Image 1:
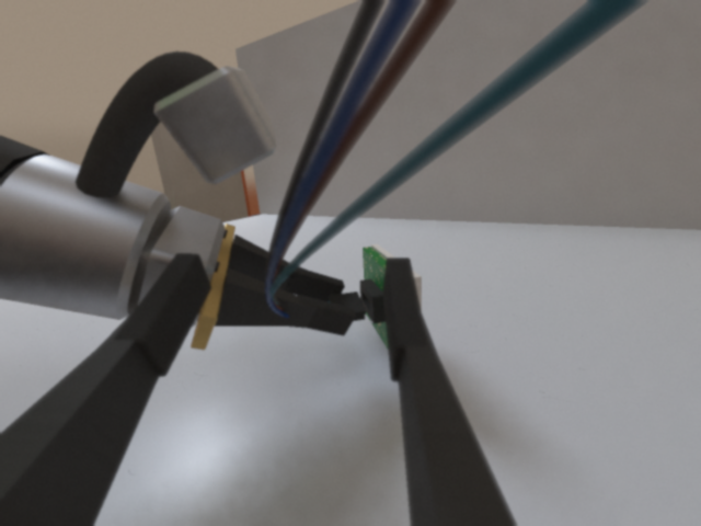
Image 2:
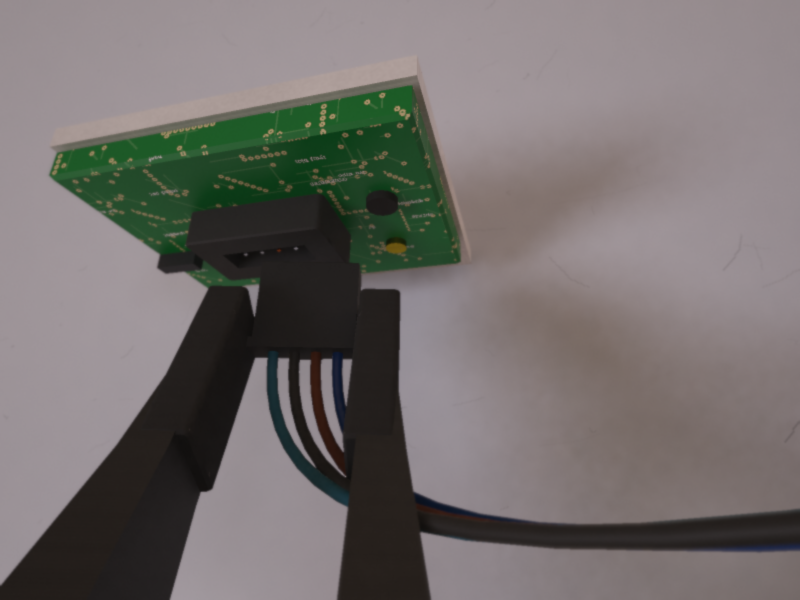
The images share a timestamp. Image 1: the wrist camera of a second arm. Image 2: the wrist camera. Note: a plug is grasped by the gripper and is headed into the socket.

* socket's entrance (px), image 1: (366, 301)
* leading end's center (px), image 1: (361, 304)
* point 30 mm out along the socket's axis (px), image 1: (321, 307)
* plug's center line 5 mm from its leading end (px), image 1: (353, 306)
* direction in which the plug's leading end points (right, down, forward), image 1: [0.97, -0.12, 0.19]
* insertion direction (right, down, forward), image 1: [0.97, -0.13, 0.19]
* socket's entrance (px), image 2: (269, 257)
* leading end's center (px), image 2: (313, 268)
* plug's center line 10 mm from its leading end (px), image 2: (309, 312)
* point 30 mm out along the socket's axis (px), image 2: (253, 387)
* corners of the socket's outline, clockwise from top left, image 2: (222, 255), (304, 245), (316, 259), (238, 268)
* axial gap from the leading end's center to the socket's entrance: 6.4 mm
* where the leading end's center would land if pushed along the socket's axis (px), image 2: (315, 242)
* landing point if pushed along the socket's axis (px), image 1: (371, 303)
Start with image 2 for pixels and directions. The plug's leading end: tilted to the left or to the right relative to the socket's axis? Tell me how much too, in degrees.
0°
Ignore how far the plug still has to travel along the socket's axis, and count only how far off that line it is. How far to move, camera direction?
9.6 mm away from the camera.
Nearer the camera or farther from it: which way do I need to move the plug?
Farther from it.
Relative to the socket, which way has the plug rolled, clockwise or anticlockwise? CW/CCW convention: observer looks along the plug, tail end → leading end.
clockwise
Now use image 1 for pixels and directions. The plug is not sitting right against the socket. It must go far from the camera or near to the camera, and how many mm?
Far from the camera, by 13.4 mm.
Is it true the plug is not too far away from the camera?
Yes
